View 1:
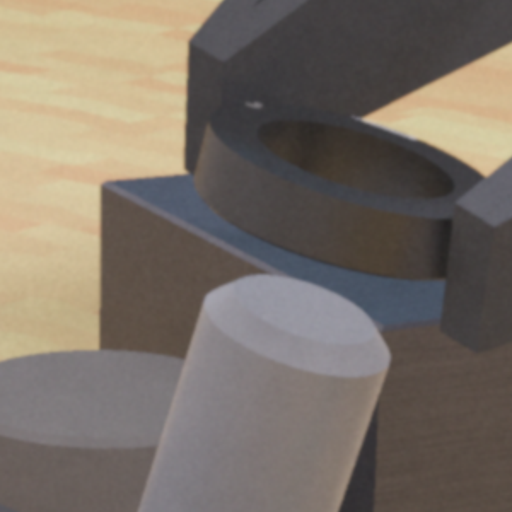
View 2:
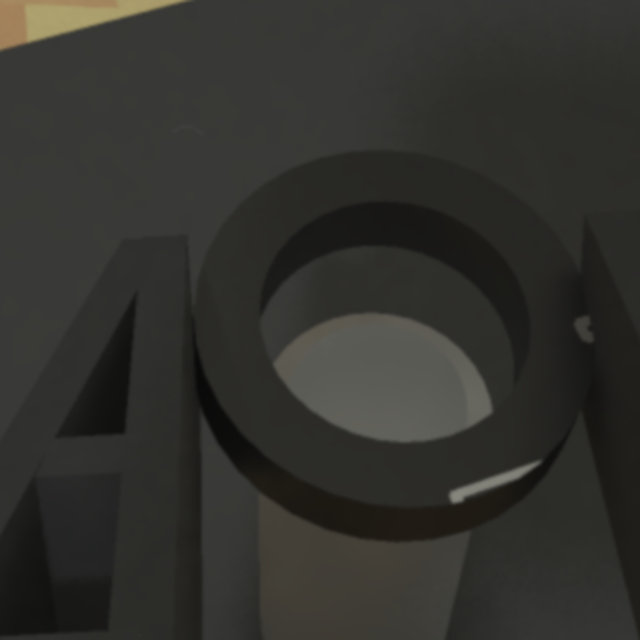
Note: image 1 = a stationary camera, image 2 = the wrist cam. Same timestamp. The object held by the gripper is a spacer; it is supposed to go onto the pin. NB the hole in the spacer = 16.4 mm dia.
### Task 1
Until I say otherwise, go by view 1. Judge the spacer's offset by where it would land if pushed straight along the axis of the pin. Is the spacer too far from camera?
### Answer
Yes
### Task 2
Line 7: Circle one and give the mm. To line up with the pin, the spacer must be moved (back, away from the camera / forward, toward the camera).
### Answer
Forward, toward the camera, 1 mm
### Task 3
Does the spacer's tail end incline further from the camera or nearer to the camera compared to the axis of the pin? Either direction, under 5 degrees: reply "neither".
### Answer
neither
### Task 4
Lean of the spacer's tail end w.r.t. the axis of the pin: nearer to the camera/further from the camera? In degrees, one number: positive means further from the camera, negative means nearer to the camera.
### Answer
2
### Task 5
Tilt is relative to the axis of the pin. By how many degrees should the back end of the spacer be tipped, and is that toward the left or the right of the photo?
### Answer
3°, toward the right.
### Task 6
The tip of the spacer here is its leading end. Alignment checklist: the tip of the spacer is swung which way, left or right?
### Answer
right
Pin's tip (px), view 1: (304, 309)
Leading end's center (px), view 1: (339, 221)
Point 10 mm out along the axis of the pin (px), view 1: (341, 199)
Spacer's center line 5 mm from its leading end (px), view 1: (355, 163)
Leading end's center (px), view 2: (384, 357)
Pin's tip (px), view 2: (376, 403)
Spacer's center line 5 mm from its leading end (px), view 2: (394, 319)
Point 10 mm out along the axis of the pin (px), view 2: (385, 330)
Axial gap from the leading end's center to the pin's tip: 8 mm
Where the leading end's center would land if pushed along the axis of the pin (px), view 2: (378, 414)
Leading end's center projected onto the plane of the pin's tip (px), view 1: (310, 307)
